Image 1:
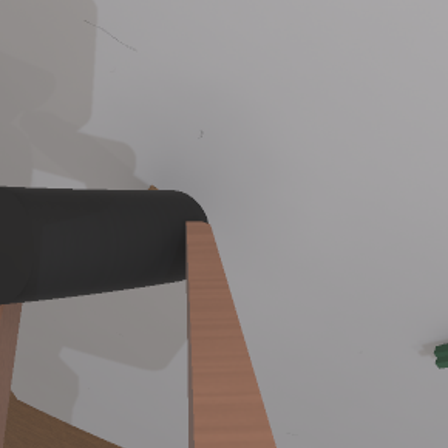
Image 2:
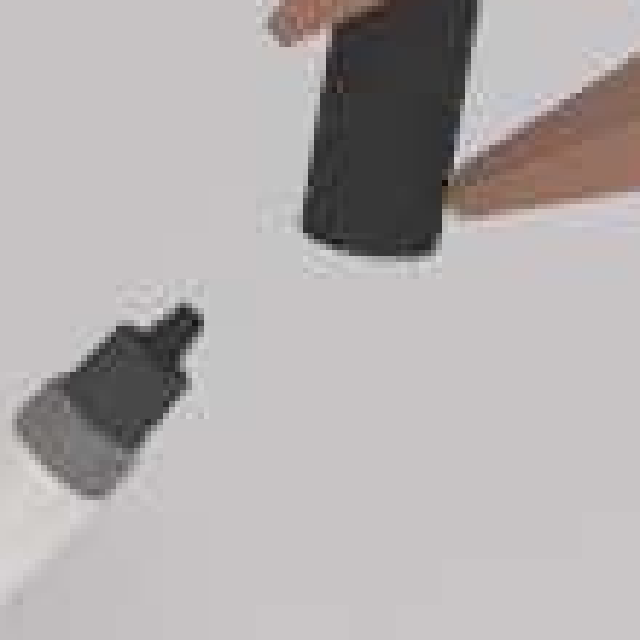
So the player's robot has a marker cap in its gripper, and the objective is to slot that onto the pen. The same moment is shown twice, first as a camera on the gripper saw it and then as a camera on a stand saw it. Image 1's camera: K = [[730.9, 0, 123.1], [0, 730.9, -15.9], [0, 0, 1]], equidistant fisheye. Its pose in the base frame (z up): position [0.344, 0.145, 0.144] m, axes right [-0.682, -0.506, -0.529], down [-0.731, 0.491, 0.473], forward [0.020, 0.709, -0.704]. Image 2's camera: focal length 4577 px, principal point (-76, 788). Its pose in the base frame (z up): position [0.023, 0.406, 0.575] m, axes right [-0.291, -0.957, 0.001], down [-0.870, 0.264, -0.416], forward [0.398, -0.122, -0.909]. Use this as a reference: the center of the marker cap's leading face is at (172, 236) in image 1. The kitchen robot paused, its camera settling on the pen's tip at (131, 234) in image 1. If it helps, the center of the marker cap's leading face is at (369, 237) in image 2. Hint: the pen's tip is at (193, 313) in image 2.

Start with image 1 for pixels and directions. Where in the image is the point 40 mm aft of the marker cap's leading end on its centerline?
(16, 244)
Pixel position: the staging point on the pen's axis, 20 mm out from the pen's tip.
(121, 239)
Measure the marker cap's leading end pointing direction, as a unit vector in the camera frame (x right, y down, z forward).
[0.65, 0.22, 0.73]
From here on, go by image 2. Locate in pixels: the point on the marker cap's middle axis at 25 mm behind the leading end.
(399, 50)
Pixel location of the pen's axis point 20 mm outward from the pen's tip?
(296, 202)
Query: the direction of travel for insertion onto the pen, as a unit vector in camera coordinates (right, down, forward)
[-0.65, 0.68, 0.35]
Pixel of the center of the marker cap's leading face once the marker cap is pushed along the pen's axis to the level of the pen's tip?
(252, 361)
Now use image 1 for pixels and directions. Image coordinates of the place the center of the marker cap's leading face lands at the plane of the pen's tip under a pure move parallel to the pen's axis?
(177, 230)
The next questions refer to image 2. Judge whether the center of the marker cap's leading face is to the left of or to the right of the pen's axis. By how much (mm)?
right, 9.8 mm
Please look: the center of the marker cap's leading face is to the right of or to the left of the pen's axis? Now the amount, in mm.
right, 9.8 mm
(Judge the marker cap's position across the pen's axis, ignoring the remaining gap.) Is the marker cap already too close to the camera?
No
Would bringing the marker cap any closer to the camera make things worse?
No
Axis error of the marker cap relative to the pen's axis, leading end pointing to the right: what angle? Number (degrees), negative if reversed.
32.7
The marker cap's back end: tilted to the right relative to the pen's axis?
no
